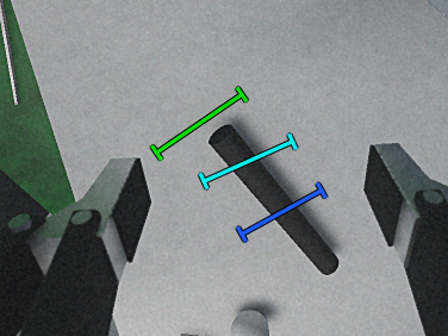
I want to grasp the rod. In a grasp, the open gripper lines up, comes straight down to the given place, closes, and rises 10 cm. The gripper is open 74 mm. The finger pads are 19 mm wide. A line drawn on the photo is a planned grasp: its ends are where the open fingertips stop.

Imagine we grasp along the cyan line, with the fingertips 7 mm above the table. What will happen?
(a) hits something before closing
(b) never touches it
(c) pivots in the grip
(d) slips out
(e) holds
e
